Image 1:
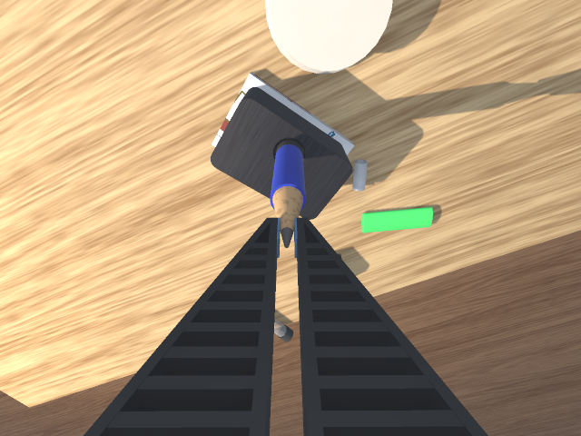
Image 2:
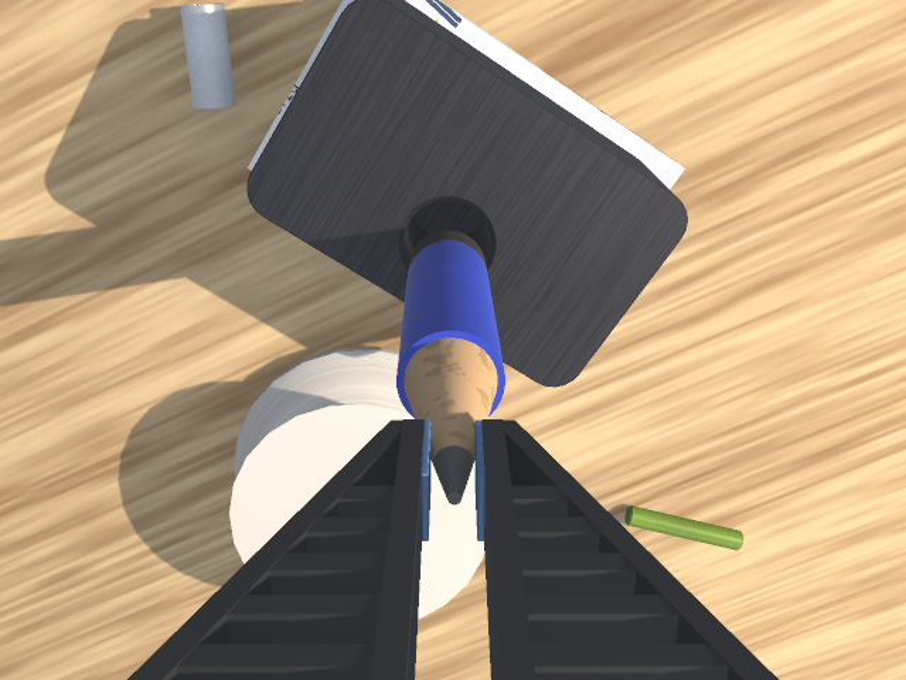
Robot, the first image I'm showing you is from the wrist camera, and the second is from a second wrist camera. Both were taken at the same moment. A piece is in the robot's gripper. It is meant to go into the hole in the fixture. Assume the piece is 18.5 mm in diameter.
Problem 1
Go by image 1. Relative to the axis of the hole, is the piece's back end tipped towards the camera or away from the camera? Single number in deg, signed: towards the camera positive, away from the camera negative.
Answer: -1
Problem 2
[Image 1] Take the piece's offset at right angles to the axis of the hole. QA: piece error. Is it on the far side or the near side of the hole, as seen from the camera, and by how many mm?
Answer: Near side, 3.6 mm
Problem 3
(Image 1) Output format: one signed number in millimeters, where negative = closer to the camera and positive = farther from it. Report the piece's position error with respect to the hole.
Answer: -3.6
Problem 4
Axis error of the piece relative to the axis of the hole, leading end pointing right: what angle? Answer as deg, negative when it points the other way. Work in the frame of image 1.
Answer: 1
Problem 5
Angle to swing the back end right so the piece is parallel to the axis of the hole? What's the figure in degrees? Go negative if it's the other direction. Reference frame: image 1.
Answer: 1
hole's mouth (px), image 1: (289, 153)
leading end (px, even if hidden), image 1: (289, 152)
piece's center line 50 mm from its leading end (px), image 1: (288, 182)
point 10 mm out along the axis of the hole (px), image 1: (289, 158)
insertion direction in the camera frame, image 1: [-0.01, -0.52, 0.86]
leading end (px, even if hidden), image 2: (447, 266)
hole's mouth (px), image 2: (447, 244)
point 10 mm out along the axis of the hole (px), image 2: (447, 255)
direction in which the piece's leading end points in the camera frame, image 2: [-0.01, -0.35, 0.94]
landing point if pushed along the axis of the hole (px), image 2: (447, 258)
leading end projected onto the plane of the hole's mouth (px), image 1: (289, 148)
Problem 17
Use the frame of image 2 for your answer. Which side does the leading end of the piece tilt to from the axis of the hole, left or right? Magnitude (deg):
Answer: left, 1°
